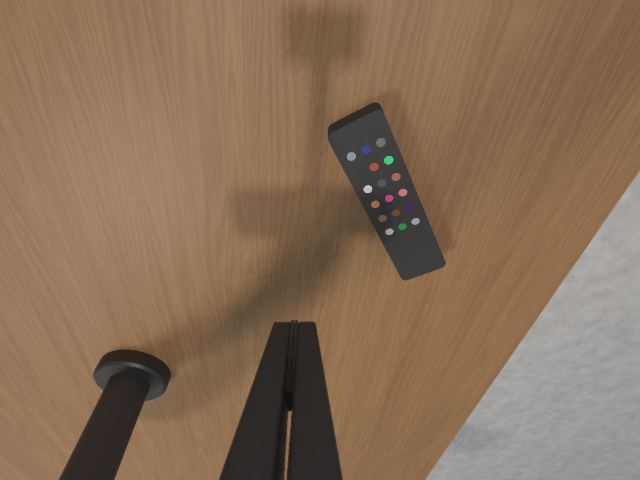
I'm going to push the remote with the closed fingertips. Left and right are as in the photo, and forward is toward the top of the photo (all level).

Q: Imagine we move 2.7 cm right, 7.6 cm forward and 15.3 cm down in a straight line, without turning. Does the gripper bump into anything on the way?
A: No
